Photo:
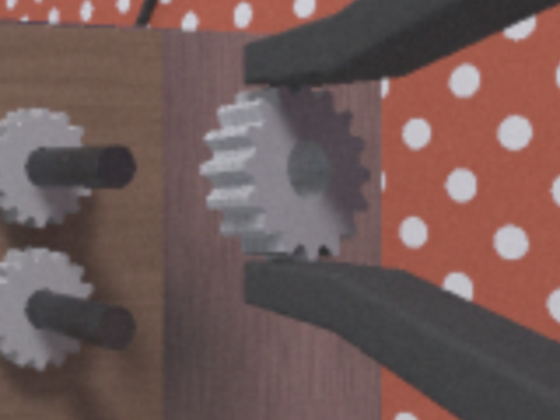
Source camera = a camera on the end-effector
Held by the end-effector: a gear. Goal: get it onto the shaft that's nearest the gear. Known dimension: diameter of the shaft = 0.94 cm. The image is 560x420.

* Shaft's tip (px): (116, 166)
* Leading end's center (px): (266, 174)
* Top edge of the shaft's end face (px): (116, 144)
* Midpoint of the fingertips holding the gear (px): (279, 173)
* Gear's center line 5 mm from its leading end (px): (291, 172)
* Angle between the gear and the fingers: 8.6°
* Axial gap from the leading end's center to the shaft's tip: 43.1 mm
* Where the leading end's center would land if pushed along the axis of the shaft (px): (114, 174)
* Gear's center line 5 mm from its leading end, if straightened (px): (289, 174)

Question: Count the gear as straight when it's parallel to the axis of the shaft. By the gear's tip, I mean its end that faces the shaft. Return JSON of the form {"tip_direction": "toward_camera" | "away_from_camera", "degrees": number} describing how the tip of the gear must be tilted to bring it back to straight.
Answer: {"tip_direction": "away_from_camera", "degrees": 6.8}

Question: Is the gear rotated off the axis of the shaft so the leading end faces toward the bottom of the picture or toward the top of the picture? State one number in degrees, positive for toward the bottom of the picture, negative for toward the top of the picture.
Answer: +4.9

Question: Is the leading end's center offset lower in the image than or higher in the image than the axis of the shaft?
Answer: Lower
